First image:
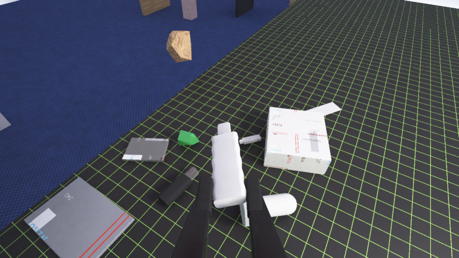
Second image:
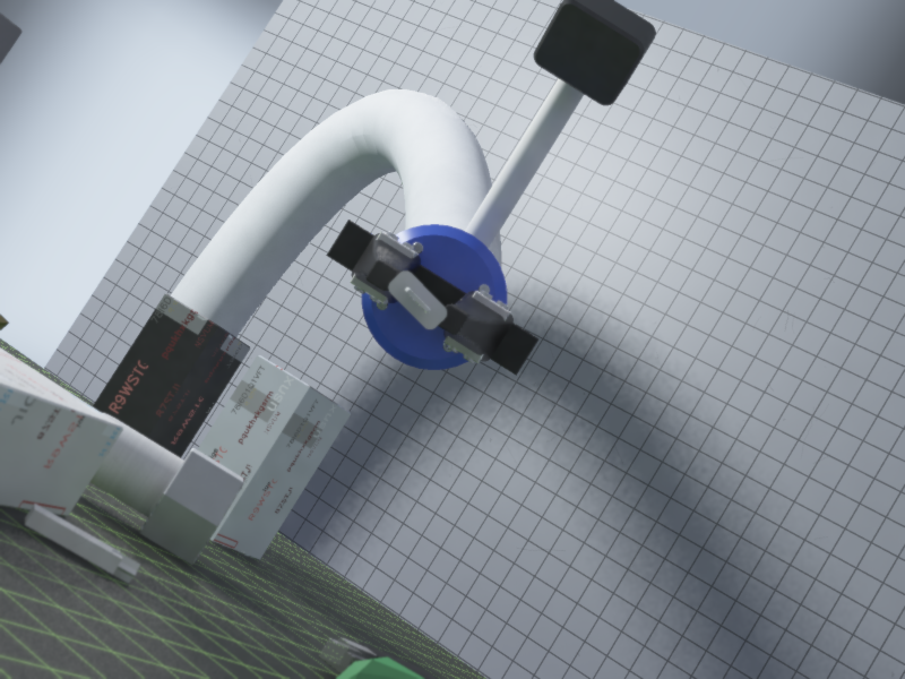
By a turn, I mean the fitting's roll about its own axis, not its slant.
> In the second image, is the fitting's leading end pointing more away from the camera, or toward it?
toward

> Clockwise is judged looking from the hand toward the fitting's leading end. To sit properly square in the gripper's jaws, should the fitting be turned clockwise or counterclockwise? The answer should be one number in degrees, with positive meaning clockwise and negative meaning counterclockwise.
+13
